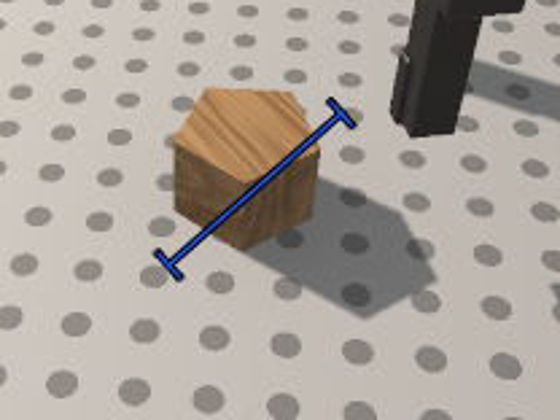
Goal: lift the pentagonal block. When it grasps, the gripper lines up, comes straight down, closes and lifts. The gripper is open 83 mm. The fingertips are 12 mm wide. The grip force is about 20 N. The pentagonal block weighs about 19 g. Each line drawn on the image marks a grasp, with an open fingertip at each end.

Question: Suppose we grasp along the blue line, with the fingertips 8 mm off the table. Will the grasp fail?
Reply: No
